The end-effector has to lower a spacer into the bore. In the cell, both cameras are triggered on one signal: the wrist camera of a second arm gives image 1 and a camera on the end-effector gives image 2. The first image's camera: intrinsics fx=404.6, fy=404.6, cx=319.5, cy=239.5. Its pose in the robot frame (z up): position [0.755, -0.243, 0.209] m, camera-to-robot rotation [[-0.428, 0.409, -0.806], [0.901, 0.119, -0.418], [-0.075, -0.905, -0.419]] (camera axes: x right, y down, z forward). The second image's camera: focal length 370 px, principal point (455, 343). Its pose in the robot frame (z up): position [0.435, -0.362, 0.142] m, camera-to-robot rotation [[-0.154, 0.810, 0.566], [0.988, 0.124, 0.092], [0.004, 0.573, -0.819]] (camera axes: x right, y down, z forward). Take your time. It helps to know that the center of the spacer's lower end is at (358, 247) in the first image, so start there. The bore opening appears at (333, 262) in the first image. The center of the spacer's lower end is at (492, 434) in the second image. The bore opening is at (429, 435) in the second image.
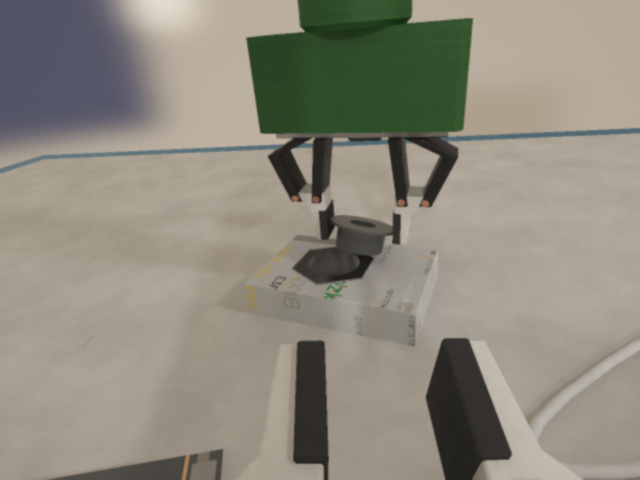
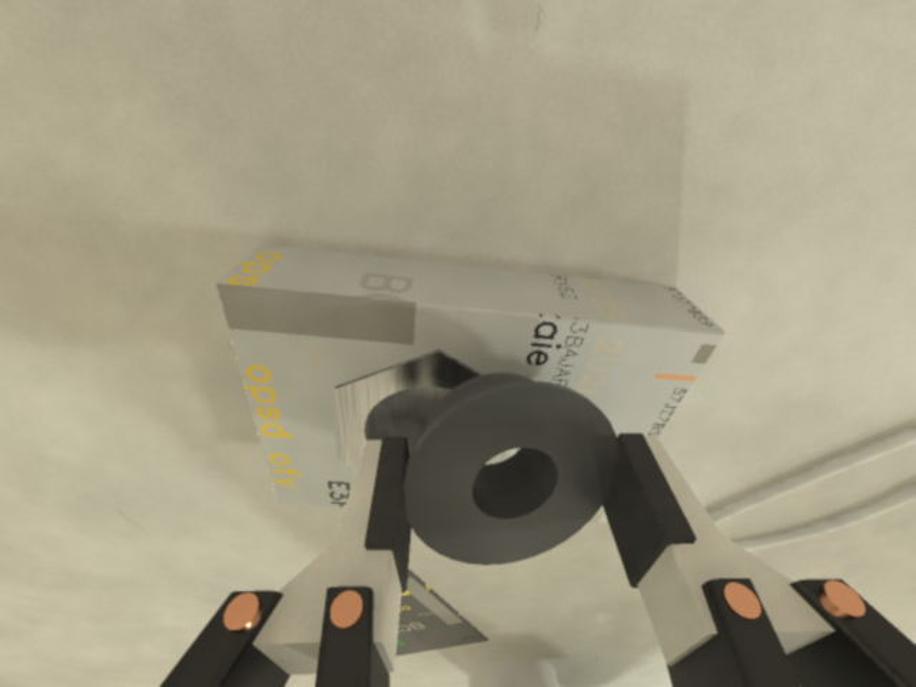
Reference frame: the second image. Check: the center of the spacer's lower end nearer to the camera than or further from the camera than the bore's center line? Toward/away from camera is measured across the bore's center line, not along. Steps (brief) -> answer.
The second image: leading end at (492, 434), bore at (429, 435)
The first image: leading end at (358, 247), bore at (333, 262)
Let g be the gap along the axis, d the offset away from the second image's camera, and s the offset to the right in the second image
s ≈ 17.1 mm
In the second image it looks -1.2 mm out along the axis: 0.75 g + 0.65 d - 0.07 s = -1.2
In the first image it looks 10.1 mm out along the axis: 0.88 g - 0.45 d - 0.13 s = 10.1
Solving: g = 8.8 mm, d = -10.2 mm
Answer: Nearer
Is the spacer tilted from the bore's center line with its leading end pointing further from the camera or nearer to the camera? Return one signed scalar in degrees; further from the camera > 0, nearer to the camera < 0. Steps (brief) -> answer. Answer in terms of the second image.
Leading end at (492, 434)
10 mm back along its center line: (504, 459)
If it were straight, that would be at (496, 467)
The difference has a component of 5.8 px nearer to the camera
At about 2.73 px/mm, that's 5.8 / 2.73 = 2.1 mm
Its back end leans asin(2.1 / 10) = 12° that way, so its leading end points further from the camera
Answer: +12
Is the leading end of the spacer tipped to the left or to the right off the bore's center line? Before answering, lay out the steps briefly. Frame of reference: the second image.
Leading end at (492, 434)
10 mm back along its center line: (504, 459)
If it were straight, that would be at (496, 467)
The difference has a component of 7.7 px to the right
At about 4.3 px/mm, that's 7.7 / 4.3 = 1.8 mm
Its back end leans asin(1.8 / 10) = 10° that way, so its leading end points to the left
Answer: Left
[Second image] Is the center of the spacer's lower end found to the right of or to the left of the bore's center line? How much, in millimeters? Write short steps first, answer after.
Leading end at (492, 434), bore at (429, 435)
Gap along the axis ≈ 8.7 mm
Pushed straight in, it lands at (489, 409)
Its miss has a component of 60.4 px to the right
Scale that way ≈ 3.53 px/mm
Offset = 60.4 / 3.53 = 17.1 mm
Answer: 17.1 mm right
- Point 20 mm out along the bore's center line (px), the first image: (331, 238)
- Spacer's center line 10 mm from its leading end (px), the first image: (361, 234)
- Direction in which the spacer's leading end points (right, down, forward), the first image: [-0.16, 0.95, 0.27]
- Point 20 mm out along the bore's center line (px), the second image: (425, 498)
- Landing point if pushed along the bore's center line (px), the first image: (359, 257)
